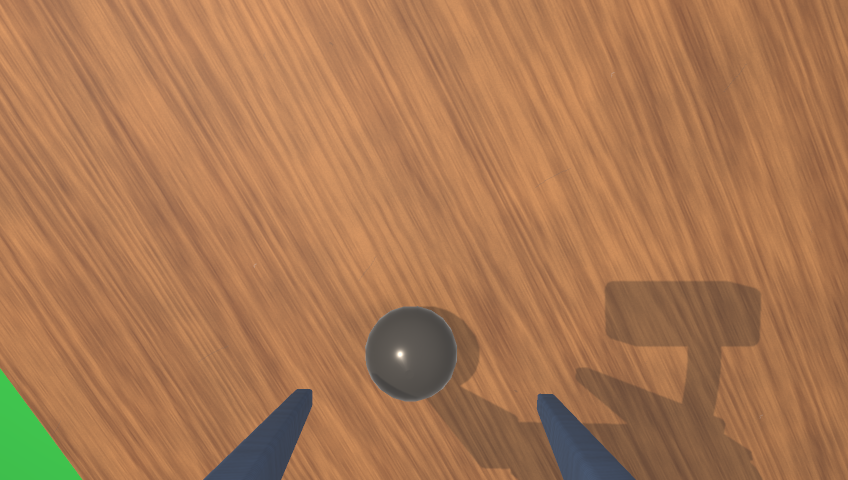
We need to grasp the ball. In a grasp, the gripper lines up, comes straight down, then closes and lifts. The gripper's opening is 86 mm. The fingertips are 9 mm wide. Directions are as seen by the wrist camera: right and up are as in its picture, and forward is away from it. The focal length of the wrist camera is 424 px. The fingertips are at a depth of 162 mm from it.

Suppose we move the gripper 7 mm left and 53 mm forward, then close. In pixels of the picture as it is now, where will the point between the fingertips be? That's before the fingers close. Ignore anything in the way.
(410, 360)

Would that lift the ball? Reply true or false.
true

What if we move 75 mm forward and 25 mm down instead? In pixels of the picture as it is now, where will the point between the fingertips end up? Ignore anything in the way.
(424, 393)
